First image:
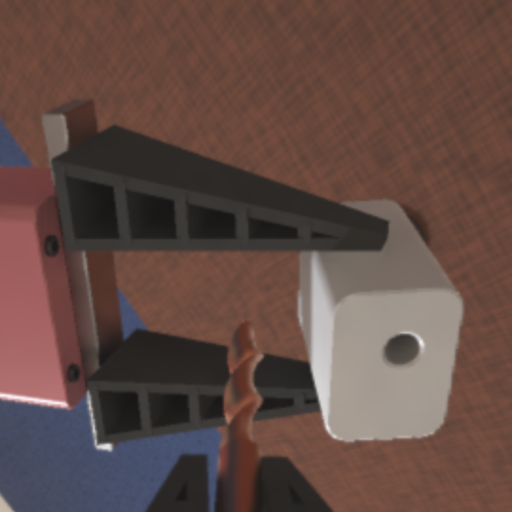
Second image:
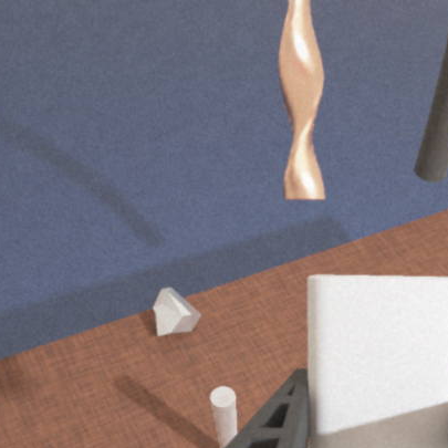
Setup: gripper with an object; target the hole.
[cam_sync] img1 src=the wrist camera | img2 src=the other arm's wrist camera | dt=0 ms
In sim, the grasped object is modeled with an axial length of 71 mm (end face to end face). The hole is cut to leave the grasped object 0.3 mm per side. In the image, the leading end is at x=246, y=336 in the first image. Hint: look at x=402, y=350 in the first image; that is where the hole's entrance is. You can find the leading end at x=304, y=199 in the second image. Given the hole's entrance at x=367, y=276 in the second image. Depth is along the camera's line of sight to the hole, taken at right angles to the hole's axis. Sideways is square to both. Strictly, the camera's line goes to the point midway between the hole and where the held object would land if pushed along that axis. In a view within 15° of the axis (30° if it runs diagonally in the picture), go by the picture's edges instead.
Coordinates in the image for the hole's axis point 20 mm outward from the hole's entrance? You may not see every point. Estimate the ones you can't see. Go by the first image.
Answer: x=425, y=400
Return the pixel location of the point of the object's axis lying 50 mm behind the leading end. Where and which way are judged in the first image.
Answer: x=238, y=499
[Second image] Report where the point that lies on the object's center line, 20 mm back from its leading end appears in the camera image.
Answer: x=300, y=43
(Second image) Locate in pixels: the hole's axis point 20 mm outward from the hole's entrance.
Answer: x=369, y=181
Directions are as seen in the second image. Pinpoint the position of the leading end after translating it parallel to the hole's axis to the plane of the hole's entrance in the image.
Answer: x=305, y=277
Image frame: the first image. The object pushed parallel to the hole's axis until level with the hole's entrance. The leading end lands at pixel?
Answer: x=243, y=310
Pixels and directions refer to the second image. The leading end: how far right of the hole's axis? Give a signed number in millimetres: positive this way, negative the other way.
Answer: -12
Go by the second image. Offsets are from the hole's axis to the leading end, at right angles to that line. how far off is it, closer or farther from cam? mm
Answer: closer, 32 mm
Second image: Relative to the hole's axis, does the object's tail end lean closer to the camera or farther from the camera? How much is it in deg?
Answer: Closer, 4°
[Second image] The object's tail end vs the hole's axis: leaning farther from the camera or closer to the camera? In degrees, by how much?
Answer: Closer, 4°
